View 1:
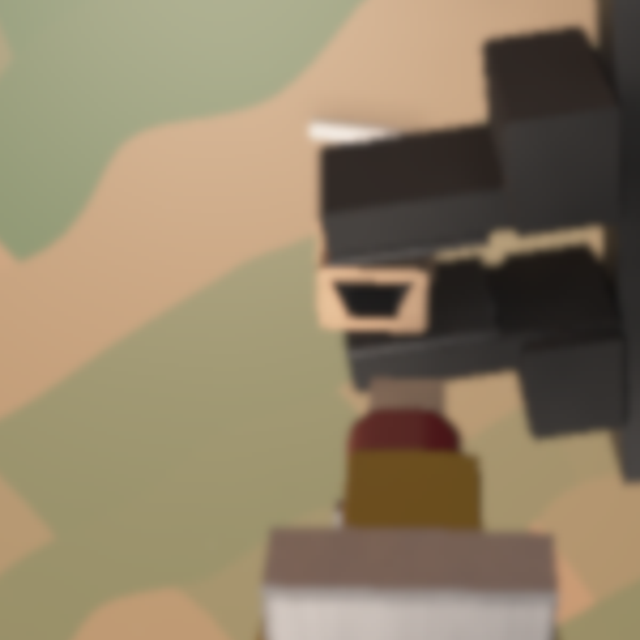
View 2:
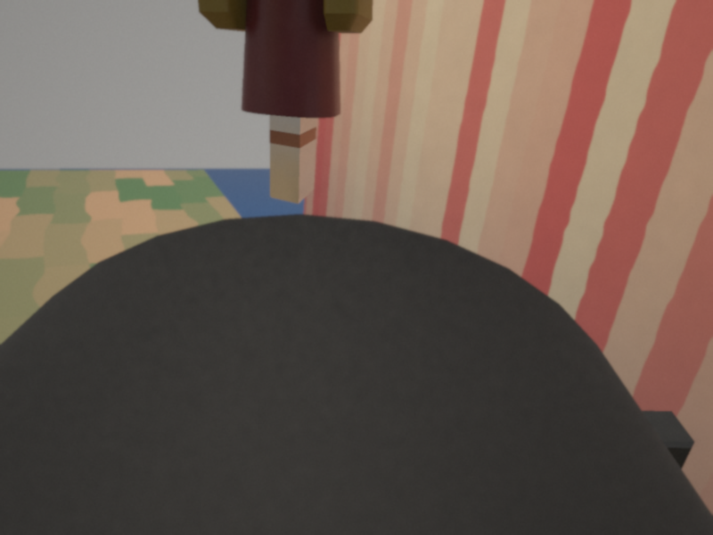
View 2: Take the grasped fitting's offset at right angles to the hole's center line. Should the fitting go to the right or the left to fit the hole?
It should go to the right.

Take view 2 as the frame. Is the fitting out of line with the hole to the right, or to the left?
left

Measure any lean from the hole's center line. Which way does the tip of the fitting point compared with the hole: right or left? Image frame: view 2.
Left

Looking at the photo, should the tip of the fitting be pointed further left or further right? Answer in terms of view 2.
It should be pointed further right.

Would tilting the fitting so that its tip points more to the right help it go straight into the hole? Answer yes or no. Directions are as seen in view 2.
yes

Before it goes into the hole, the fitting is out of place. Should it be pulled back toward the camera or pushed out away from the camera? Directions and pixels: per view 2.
Pushed out

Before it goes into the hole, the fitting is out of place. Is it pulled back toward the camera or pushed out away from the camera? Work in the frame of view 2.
Pulled back

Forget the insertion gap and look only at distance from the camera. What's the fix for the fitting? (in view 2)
Move it away from the camera.
